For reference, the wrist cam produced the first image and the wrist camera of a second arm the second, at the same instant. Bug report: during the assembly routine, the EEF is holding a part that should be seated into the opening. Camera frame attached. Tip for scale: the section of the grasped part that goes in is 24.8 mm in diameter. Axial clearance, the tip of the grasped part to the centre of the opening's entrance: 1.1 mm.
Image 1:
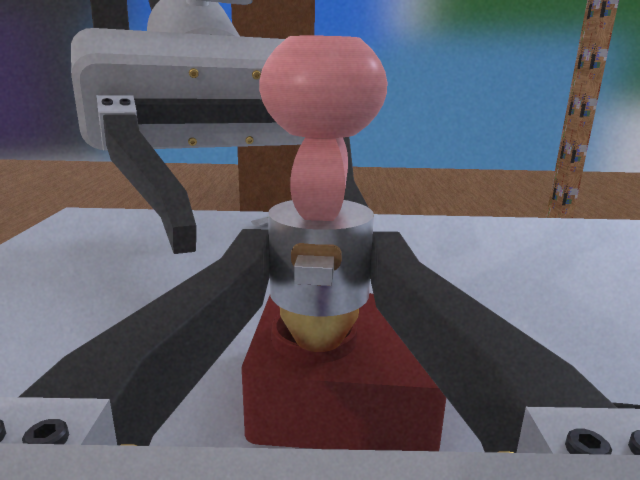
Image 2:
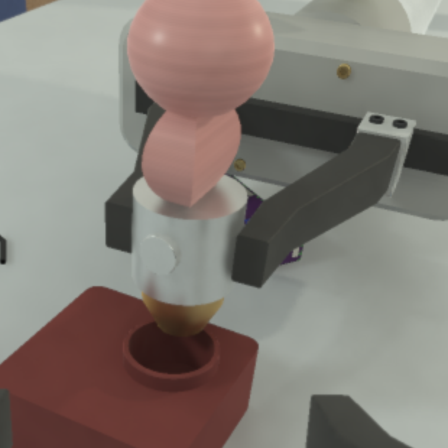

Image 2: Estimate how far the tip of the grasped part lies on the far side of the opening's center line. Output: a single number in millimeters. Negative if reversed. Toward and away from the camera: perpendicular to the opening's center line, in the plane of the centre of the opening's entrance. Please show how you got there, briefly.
Image 2: tip at [180, 322], opening at [171, 345]
Image 1: tip at [318, 339], opening at [314, 324]
Let g be the gap along the axis, d the offset away from image 2's camera, and s the offset to the right in image 2
s ≈ 2.4 mm
In image 2 it looks 7.5 mm out along the axis: 0.78 g + 0.62 d = 7.5
In image 1 it looks -4.6 mm out along the axis: 0.86 g - 0.48 d - 0.18 s = -4.6
Solving: g = 1.1 mm, d = 10.7 mm
Answer: 10.7
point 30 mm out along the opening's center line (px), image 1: [315, 243]
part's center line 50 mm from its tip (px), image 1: [321, 188]
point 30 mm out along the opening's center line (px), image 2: [176, 258]
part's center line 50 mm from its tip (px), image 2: [192, 166]
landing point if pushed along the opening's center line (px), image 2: [180, 325]
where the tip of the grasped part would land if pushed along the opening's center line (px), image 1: [318, 342]

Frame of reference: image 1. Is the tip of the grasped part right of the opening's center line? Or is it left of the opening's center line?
right

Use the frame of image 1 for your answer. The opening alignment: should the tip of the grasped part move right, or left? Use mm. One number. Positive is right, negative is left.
-1.5
